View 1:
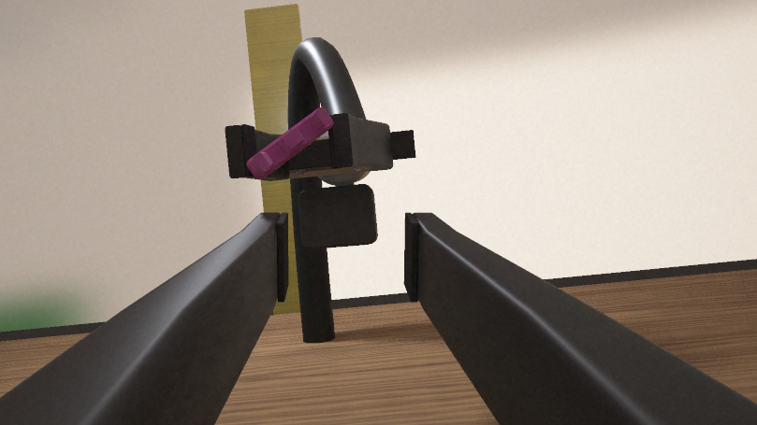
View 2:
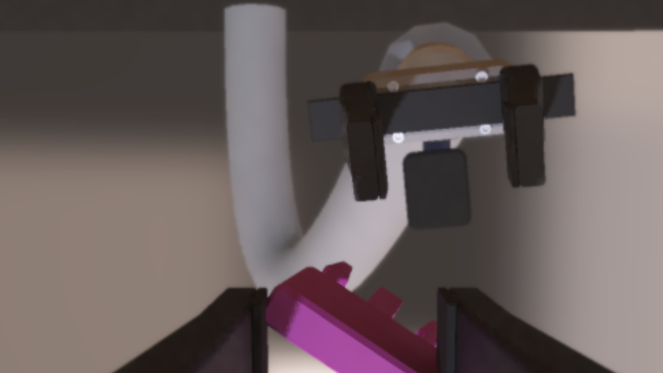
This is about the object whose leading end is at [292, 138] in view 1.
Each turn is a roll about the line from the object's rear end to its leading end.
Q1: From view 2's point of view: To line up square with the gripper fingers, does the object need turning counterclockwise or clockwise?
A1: Counterclockwise
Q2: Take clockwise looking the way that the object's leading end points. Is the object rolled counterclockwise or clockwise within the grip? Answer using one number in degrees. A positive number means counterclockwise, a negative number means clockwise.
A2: -31
